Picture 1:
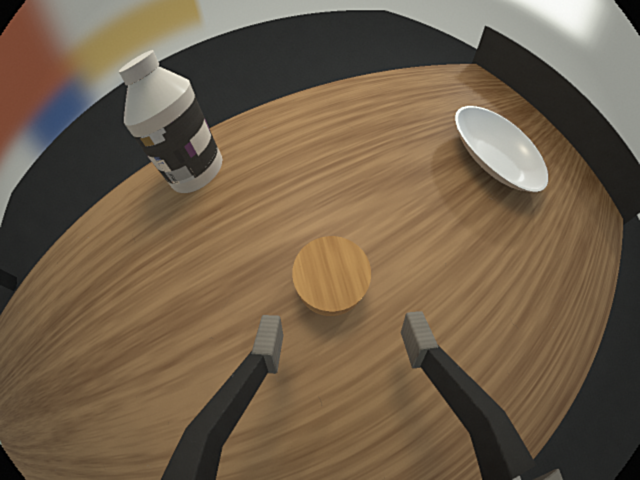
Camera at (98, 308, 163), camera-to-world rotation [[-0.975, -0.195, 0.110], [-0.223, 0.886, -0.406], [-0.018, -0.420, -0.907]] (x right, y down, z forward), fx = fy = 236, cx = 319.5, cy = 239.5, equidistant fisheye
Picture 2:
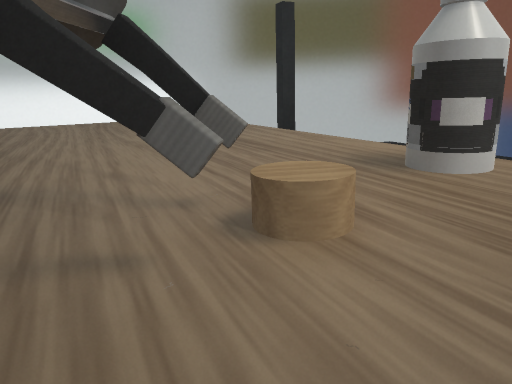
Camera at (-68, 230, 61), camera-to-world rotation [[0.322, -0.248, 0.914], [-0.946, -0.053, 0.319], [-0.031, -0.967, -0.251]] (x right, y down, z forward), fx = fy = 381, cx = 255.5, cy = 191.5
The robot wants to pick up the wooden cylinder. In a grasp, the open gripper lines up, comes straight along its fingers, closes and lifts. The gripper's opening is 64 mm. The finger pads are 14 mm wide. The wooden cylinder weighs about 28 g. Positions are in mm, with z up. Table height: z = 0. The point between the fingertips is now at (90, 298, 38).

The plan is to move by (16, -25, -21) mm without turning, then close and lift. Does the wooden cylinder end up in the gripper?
Yes
